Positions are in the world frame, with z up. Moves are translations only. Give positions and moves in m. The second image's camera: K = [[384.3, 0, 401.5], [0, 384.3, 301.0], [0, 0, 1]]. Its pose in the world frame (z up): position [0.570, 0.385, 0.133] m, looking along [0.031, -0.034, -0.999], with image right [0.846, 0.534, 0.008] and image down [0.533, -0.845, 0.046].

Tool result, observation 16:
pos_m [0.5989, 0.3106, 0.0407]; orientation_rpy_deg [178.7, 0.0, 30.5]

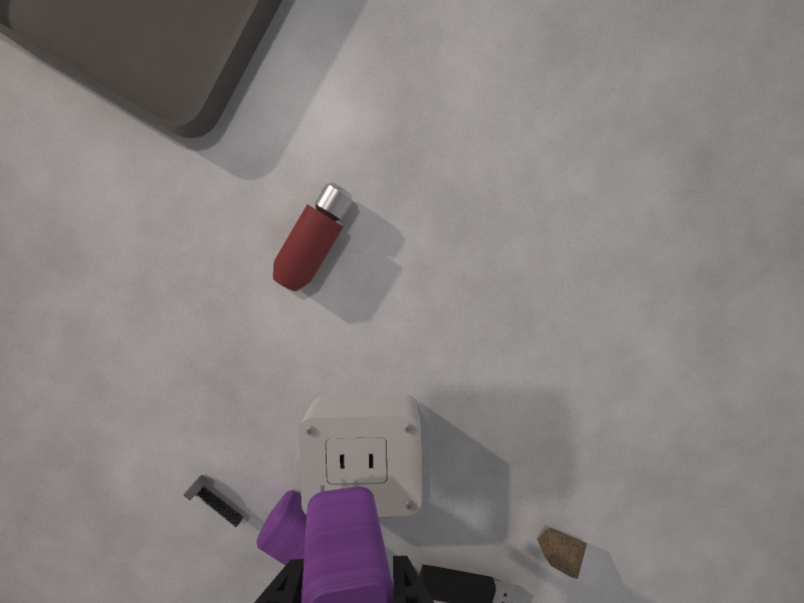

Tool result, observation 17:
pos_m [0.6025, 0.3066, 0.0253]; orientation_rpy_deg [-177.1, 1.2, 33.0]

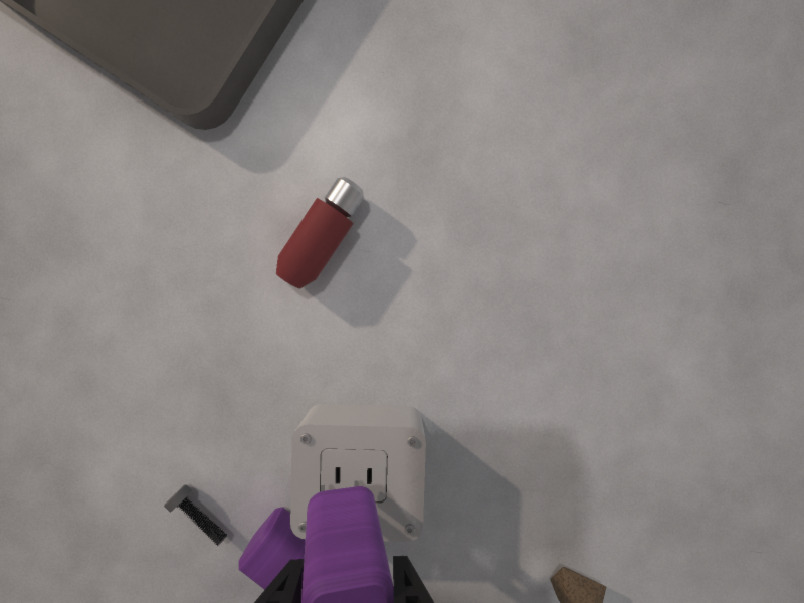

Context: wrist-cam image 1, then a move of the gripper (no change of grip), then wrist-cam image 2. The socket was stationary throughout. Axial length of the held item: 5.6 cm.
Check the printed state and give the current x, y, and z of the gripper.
[0.6025, 0.3066, 0.0253]
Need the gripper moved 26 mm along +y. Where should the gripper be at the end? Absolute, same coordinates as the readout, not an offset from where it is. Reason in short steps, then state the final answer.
Now at [0.6025, 0.3066, 0.0253]
Move by [0.0000, 0.0260, 0.0000]
x: 0.6025 + 0.0000 = 0.6025
y: 0.3066 + 0.0260 = 0.3326
z: 0.0253 + 0.0000 = 0.0253
Answer: [0.6025, 0.3326, 0.0253]
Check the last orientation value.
[-177.1, 1.2, 33.0]
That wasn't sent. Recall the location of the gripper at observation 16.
[0.5989, 0.3106, 0.0407]
